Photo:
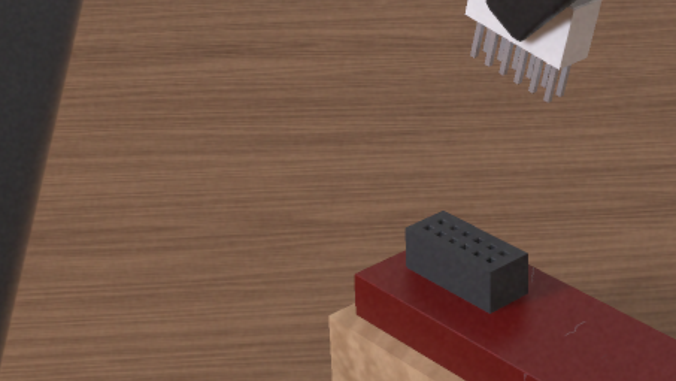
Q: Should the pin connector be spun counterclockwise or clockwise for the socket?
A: Clockwise

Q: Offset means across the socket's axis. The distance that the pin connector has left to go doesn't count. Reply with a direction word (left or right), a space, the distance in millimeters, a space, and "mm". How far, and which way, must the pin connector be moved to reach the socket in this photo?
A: left 9.6 mm

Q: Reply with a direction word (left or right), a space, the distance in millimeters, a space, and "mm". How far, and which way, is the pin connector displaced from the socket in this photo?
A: right 9.6 mm

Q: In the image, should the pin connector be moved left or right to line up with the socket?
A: Left

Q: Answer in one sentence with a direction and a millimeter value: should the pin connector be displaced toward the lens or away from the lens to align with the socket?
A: It should be displaced 7.1 mm away from the lens.

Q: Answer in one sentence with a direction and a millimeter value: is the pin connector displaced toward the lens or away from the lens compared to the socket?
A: It is displaced 7.1 mm toward the lens.

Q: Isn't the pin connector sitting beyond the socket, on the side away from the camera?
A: No

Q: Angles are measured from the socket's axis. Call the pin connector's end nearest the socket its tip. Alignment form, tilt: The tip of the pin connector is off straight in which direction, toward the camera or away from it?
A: The tip is off straight by 7° away from the camera.

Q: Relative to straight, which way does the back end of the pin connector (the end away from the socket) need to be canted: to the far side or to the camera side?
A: Far side

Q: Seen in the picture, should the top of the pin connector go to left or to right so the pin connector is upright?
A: left

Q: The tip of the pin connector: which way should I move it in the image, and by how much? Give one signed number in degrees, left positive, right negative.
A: -11°
